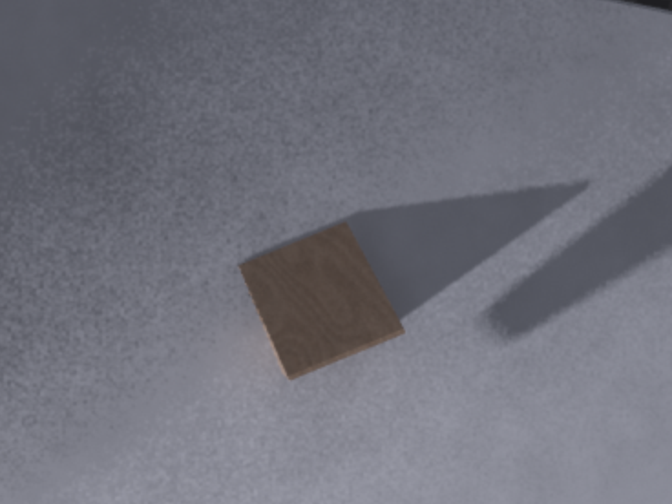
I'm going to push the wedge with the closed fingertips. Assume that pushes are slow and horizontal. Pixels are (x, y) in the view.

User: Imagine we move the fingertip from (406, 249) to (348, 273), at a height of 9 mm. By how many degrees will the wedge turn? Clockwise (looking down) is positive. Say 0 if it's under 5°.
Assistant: -18
